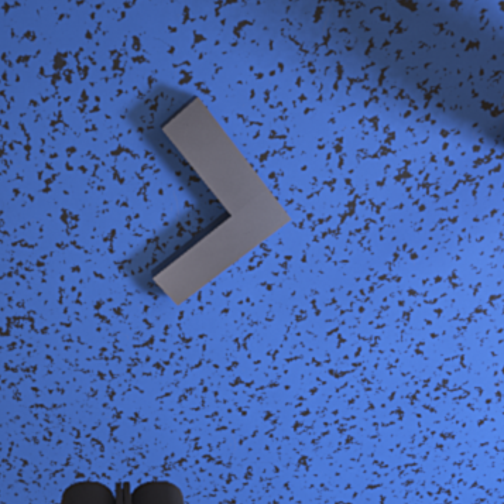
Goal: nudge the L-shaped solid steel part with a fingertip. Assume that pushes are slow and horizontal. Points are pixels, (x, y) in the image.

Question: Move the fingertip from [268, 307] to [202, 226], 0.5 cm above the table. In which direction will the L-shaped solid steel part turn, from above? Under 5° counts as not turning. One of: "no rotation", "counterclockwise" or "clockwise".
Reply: clockwise
